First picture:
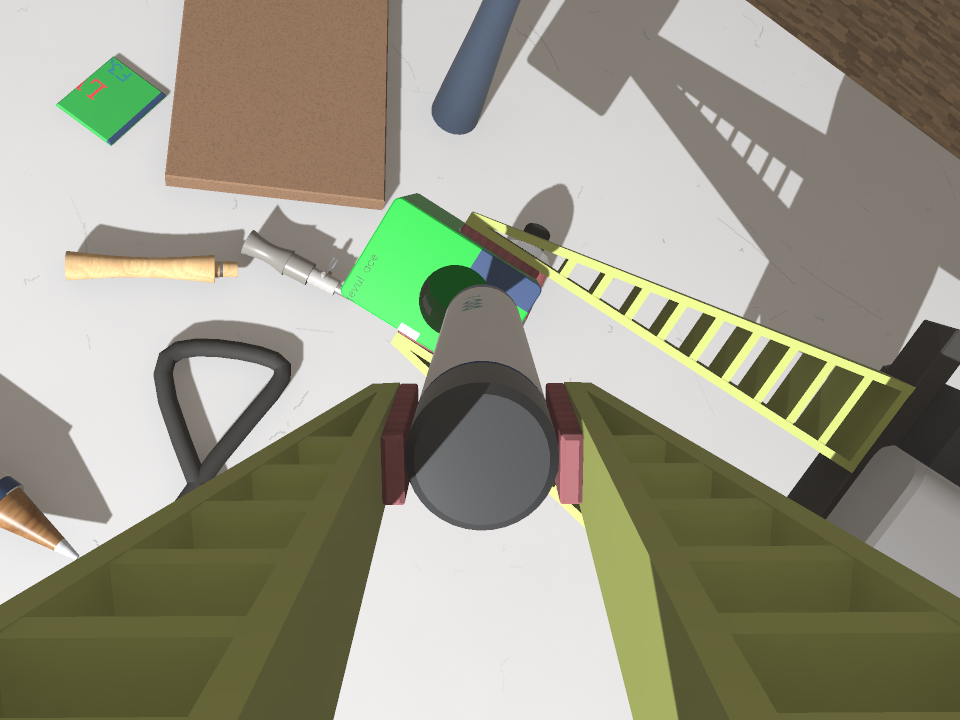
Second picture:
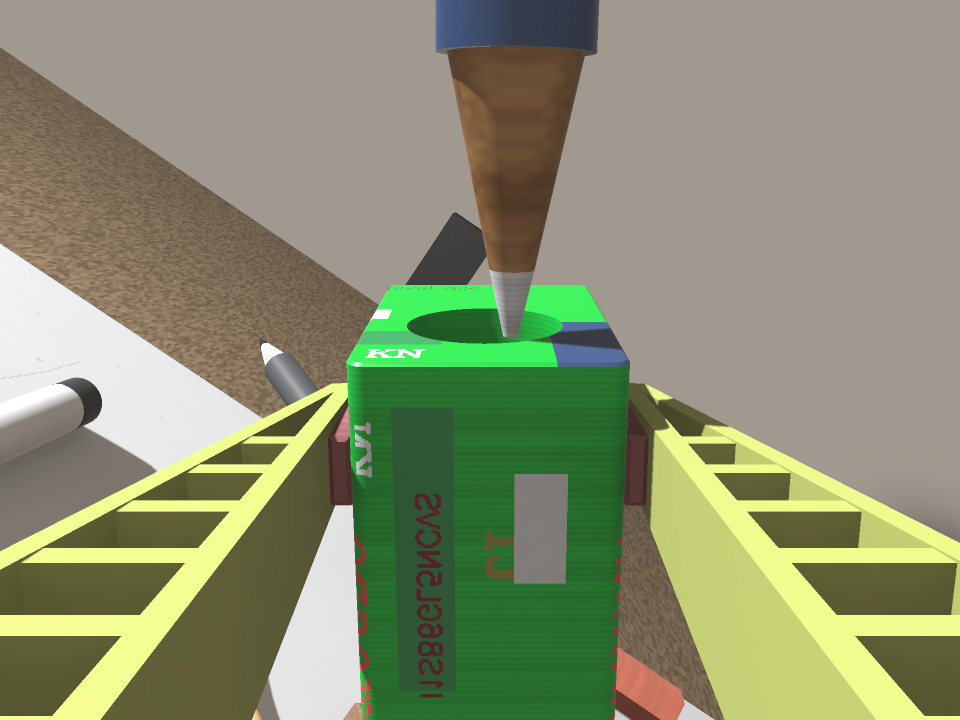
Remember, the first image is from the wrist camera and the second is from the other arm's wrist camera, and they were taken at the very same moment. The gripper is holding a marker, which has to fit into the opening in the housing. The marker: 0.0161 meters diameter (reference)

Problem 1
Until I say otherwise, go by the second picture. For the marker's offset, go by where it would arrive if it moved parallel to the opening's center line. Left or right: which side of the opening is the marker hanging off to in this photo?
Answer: right
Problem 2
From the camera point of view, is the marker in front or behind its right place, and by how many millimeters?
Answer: In front, 6.0 mm
